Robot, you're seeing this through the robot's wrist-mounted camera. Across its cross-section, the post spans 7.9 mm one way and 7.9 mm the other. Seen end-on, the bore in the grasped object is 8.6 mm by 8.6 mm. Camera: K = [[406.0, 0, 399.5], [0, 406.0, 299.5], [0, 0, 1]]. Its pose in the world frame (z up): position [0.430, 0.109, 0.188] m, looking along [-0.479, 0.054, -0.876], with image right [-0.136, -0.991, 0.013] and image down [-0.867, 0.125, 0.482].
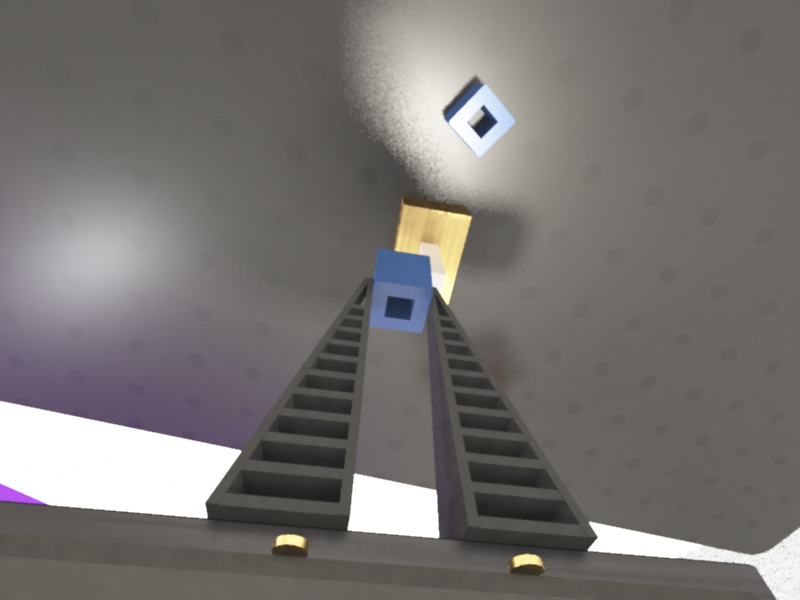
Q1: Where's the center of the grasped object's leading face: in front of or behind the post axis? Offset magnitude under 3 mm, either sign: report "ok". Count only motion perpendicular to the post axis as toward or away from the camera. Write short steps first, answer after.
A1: Leading end at [400, 273], post at [433, 282]
Gap along the axis ≈ 11.3 mm
Pushed straight on, it lands at [399, 261]
Its miss has a component of 24.9 px toward the viewer
Scale that way ≈ 2.34 px/mm
Offset = 24.9 / 2.34 = 10.6 mm
Answer: in front

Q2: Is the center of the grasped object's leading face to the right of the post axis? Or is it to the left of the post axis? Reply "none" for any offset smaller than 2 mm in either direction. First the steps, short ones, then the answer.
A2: Leading end at [400, 273], post at [433, 282]
Gap along the axis ≈ 11.3 mm
Pushed straight on, it lands at [399, 261]
Its miss has a component of 31.1 px to the left
Scale that way ≈ 2.58 px/mm
Offset = 31.1 / 2.58 = 12.1 mm
Answer: left

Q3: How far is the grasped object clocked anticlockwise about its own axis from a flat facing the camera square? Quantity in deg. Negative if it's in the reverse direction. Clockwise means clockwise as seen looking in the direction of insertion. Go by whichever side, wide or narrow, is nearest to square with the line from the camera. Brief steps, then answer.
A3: Across its leading end, its midline runs from [374, 270] to [425, 277]
Square to the camera, that would run from [374, 273] to [425, 274]
So it's rolled about 8° clockwise
Answer: -8

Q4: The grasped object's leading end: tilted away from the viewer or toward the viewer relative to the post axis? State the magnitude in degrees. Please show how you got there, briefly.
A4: Leading end at [400, 273]
20 mm back along its center line: [399, 308]
If it were straight, that would be at [401, 300]
The difference has a component of 7.5 px away from the viewer
At about 2.75 px/mm, that's 7.5 / 2.75 = 2.7 mm
Its back end leans asin(2.7 / 20) = 8° that way, so its leading end points toward the viewer
Answer: 8 deg toward

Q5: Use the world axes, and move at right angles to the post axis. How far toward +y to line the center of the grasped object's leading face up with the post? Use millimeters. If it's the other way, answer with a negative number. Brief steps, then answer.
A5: Move to the right ≈ 12.1 mm, along [-0.01, -1.00, 0.00]
Move away from the viewer ≈ 10.6 mm, along [-1.00, 0.01, 0.00]
y: 12.1 × -1.0 + 10.6 × 0.01 = -12.0 mm
Answer: -12.0

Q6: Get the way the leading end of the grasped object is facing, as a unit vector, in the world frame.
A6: [0.14, -0.05, -0.99]

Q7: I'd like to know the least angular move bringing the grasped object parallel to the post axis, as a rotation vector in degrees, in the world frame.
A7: [3, 8, 0]

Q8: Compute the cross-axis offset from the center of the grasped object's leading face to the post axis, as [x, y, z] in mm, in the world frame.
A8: [-10.7, -12.0, 0.0]

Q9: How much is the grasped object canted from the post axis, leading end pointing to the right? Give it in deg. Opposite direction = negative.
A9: 3

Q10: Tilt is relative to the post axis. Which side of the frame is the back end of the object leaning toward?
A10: Left

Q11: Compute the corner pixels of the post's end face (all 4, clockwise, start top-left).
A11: [425, 271], [445, 274], [441, 292], [421, 289]

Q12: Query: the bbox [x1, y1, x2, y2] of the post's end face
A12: [421, 271, 445, 292]

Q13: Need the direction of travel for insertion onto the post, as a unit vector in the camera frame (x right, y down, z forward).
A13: [-0.01, -0.48, 0.88]

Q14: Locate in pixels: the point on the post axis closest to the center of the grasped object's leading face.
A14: [436, 295]
